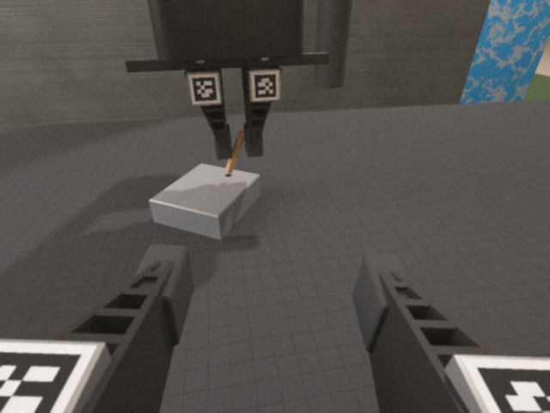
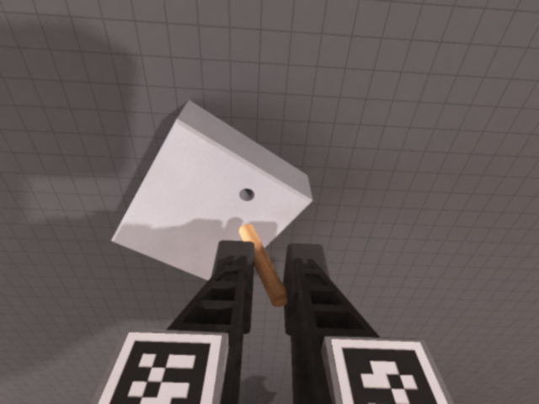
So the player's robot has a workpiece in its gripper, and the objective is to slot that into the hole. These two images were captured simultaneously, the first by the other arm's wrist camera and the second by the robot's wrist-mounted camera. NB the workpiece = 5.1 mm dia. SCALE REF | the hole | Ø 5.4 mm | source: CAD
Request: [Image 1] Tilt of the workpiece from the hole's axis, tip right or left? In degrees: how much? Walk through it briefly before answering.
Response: Tip at (228, 171)
30 mm back along its center line: (242, 132)
If it were straight, that would be at (224, 130)
The difference has a component of 17.2 px right
At about 1.55 px/mm, that's 17.2 / 1.55 = 11.1 mm
Its tail end leans asin(11.1 / 30) = 22° that way, so its tip points left
Answer: Left, 22°

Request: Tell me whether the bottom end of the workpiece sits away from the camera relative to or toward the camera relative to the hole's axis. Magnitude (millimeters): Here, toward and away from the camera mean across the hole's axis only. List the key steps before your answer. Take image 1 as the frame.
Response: Image 1: tip at (228, 171), hole at (228, 175)
Image 2: tip at (245, 228), hole at (246, 194)
Let g be the gap along the axis, d the offset away from image 1's camera, and s the offset to the right in image 1
s ≈ 0.1 mm
In image 1 it looks 2.4 mm out along the axis: 0.89 g + 0.45 d = 2.4
In image 2 it looks 11.4 mm out along the axis: 0.59 g - 0.81 d - 0.04 s = 11.4
Solving: g = 7.2 mm, d = -8.9 mm
Answer: Toward, 8.9 mm

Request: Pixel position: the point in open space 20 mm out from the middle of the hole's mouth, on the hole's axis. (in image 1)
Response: (226, 149)

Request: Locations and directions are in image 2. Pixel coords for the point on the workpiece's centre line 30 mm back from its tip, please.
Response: (281, 301)

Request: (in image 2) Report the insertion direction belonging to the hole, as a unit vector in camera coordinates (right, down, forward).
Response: [-0.01, -0.60, 0.80]

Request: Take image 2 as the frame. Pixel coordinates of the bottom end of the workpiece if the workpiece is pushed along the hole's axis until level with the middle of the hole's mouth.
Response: (246, 214)

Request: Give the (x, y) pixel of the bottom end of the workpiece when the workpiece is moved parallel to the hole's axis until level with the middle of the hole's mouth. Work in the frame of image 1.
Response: (229, 180)
